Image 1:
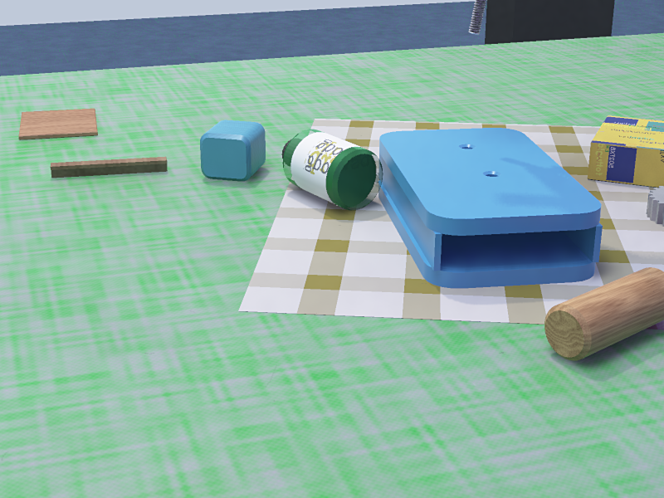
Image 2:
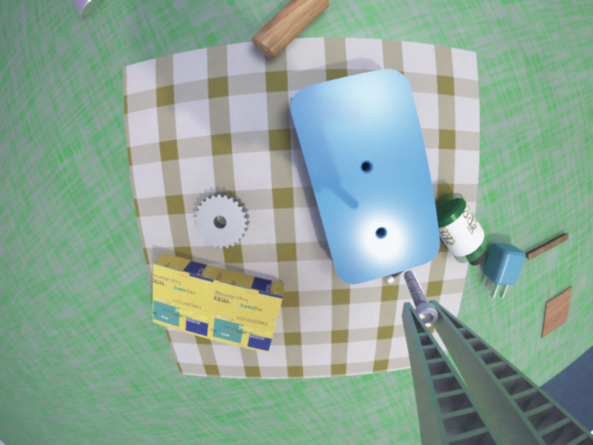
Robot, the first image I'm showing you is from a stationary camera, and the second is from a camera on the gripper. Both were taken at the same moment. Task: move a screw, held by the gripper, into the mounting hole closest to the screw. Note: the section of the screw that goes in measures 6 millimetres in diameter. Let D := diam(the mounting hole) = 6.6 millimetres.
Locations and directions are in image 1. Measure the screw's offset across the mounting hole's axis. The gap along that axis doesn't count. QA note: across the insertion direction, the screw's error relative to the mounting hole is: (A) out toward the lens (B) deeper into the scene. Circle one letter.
B
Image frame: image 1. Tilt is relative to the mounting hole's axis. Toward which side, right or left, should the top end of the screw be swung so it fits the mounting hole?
left
